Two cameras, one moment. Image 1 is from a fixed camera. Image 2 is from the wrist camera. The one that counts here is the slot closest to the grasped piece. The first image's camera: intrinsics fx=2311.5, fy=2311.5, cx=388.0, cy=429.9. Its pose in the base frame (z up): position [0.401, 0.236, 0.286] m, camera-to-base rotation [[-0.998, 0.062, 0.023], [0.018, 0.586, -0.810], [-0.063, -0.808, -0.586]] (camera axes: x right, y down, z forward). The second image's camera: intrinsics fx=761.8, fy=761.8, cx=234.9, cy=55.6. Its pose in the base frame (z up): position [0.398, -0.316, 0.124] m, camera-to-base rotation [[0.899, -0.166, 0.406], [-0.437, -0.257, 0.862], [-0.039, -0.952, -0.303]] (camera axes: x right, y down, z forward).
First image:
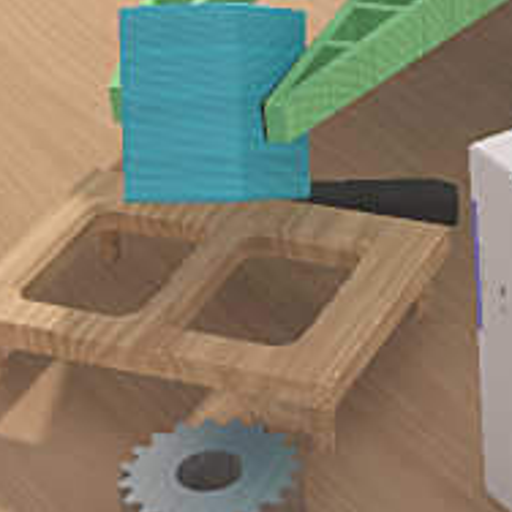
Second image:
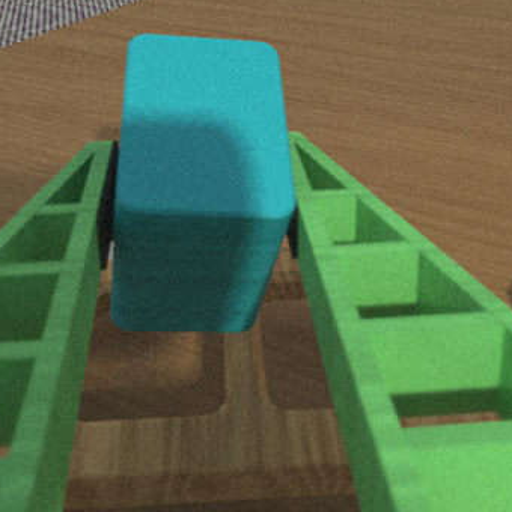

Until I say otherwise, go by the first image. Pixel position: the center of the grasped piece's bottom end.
[219, 200]
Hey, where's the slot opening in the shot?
[266, 283]
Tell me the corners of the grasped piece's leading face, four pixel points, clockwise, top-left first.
[121, 203], [202, 198], [312, 197], [237, 202]
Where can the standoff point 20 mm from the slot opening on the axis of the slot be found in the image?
[258, 202]
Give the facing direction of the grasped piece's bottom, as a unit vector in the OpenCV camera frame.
[0.02, 0.99, 0.12]
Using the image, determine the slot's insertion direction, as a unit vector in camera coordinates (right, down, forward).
[0.06, 0.81, 0.59]
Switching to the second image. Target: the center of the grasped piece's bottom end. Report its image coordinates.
[184, 242]
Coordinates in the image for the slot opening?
[152, 338]
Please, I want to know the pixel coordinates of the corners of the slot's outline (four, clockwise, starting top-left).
[94, 285], [222, 278], [225, 406], [63, 415]
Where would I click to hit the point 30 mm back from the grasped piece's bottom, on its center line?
[199, 151]
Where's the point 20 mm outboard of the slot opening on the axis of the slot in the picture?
[145, 254]
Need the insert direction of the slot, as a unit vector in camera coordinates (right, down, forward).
[0.04, 0.95, 0.30]
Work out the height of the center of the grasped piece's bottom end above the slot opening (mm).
20.8 mm
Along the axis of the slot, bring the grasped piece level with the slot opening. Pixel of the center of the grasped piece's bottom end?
[190, 328]
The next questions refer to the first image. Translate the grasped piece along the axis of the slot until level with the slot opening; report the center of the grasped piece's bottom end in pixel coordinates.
[229, 283]
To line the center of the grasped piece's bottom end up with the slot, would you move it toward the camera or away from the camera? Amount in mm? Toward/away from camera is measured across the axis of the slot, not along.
Toward, 1.5 mm
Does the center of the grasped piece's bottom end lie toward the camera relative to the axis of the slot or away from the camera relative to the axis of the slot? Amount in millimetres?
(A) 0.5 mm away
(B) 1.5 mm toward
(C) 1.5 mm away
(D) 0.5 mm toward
C
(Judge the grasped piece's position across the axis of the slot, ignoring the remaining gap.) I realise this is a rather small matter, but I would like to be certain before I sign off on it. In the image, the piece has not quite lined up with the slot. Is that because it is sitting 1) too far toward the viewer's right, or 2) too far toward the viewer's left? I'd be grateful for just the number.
2
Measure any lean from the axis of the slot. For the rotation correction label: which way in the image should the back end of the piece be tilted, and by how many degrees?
Left, 5°
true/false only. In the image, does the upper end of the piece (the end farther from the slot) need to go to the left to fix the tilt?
true
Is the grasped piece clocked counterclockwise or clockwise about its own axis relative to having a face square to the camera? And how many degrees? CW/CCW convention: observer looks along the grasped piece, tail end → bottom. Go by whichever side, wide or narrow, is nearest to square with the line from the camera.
Clockwise, 26 degrees
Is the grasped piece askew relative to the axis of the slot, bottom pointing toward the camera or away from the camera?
Toward
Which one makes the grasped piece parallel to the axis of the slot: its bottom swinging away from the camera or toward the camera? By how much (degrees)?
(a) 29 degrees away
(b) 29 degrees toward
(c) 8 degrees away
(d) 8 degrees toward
a
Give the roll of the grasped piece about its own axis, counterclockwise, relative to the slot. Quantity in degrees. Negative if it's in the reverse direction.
2
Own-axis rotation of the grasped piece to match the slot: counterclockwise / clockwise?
Clockwise
